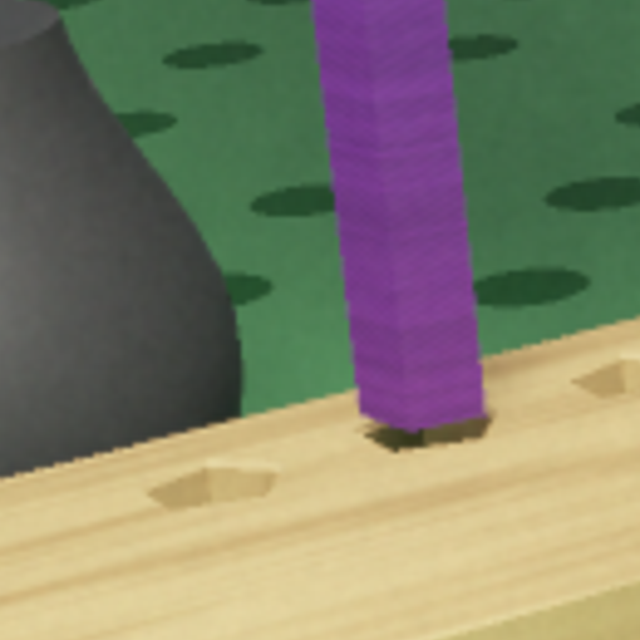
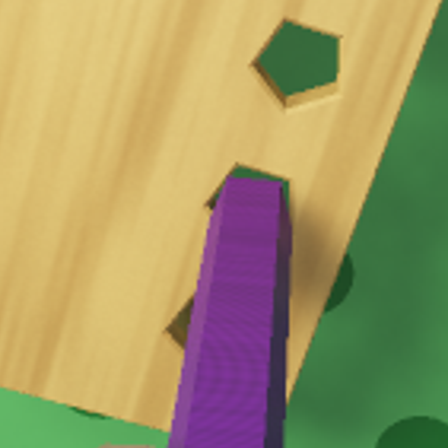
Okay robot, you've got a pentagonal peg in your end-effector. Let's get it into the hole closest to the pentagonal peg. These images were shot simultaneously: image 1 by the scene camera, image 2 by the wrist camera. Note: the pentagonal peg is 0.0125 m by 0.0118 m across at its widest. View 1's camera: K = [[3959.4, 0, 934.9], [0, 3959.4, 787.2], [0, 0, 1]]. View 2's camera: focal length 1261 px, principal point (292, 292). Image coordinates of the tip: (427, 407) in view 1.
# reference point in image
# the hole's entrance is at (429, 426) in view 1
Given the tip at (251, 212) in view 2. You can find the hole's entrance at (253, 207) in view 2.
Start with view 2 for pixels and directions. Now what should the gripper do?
Roll the pentagonal peg 13.0° clockwise, as seen from its back end. Then slide it straight in.
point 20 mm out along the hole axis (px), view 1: (403, 224)
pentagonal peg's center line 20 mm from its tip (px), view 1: (406, 205)
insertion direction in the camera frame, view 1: [0.07, 0.91, 0.41]
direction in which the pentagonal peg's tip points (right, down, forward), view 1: [0.05, 0.91, 0.42]
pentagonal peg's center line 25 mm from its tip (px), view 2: (243, 290)
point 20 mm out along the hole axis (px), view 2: (249, 266)
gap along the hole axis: 2 mm
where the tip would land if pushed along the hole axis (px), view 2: (251, 207)
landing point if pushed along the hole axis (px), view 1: (430, 426)
